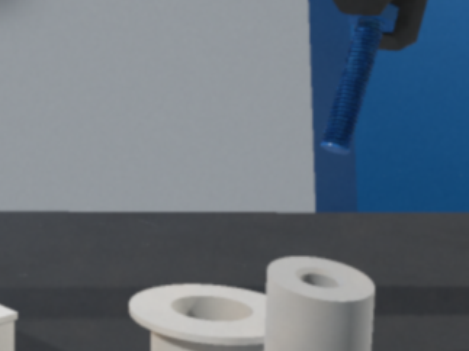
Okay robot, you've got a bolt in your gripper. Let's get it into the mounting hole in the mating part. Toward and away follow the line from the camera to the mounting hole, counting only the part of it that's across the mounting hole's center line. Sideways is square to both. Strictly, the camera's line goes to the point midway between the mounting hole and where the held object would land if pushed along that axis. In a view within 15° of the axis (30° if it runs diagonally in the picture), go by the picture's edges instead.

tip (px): (334, 149)
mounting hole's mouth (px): (319, 277)
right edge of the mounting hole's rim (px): (339, 280)
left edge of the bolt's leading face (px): (320, 145)
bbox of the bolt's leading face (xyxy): [320, 144, 349, 154]
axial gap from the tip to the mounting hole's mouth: 17 mm
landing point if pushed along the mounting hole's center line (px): (326, 297)
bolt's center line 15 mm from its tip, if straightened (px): (341, 13)

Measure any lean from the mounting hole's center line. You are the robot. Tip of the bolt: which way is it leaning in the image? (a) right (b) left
b

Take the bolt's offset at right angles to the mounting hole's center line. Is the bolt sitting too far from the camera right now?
No

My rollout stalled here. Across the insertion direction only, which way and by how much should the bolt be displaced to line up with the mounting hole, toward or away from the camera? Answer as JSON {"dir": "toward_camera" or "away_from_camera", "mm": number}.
{"dir": "away_from_camera", "mm": 5}

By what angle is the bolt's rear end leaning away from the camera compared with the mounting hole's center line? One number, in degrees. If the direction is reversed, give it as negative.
27

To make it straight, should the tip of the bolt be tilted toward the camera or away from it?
The tip should be tilted 27° away from the camera.
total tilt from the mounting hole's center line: 29°
